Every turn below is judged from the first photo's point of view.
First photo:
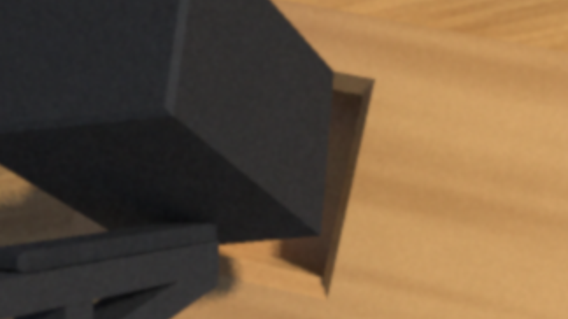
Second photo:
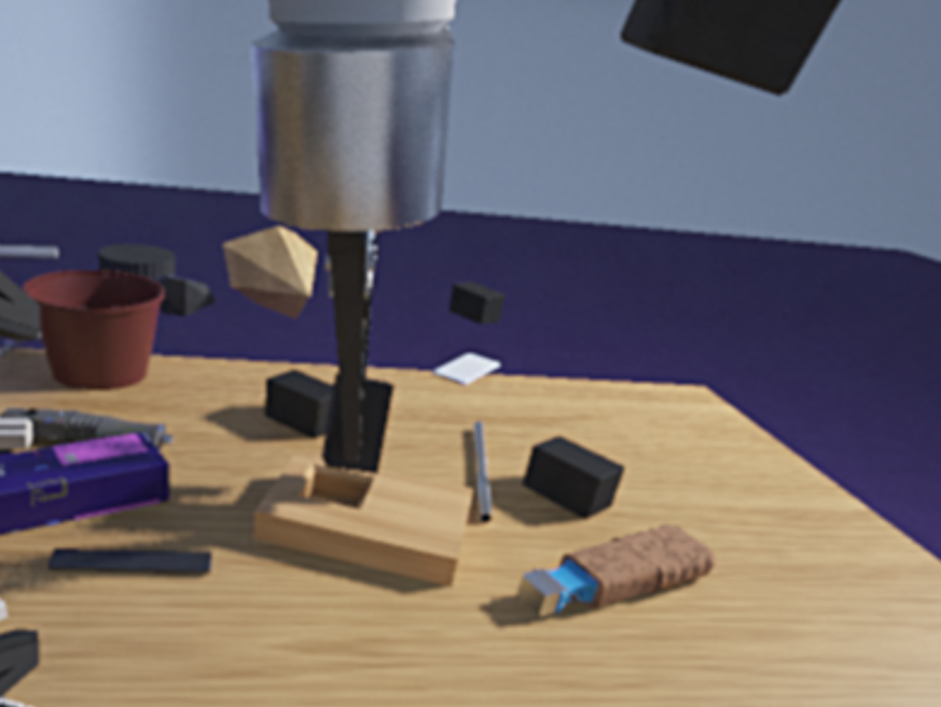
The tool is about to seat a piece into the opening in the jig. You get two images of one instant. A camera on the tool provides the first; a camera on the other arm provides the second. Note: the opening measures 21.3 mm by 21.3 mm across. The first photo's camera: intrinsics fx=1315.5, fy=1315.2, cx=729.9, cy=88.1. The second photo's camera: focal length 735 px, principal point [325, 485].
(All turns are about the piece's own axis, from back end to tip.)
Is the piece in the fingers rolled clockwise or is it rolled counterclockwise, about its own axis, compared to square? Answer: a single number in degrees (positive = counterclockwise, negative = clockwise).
6
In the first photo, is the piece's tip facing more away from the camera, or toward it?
away
